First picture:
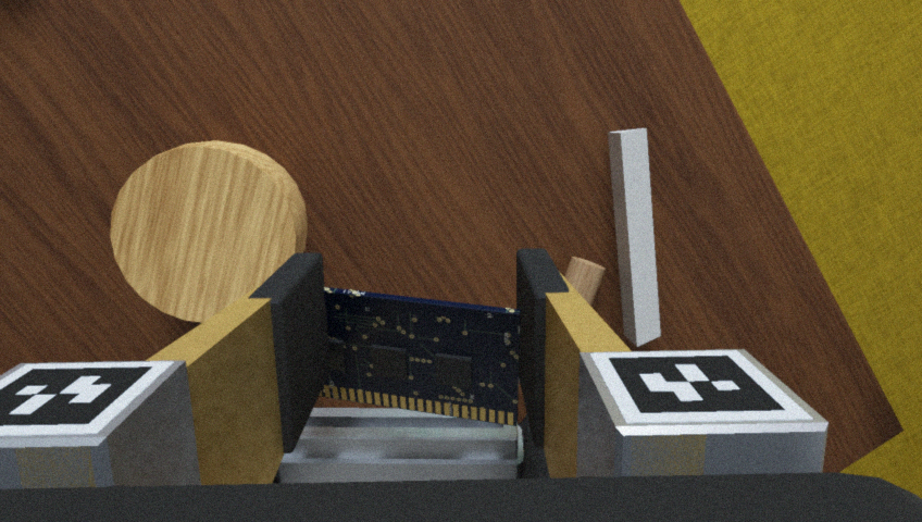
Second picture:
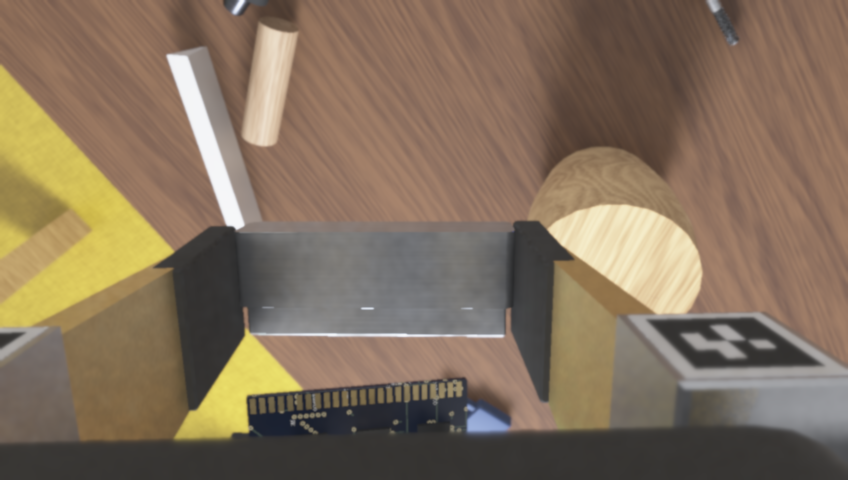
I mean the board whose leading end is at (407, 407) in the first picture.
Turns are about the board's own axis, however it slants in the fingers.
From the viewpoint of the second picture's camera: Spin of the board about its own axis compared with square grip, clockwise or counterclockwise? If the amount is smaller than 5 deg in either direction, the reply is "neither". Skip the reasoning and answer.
Counterclockwise
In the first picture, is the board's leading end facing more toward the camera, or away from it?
Away
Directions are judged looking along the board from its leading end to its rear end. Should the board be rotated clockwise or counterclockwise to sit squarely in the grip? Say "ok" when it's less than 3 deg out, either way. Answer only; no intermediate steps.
Clockwise
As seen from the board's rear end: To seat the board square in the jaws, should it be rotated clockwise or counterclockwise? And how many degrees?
Counterclockwise, 14 deg
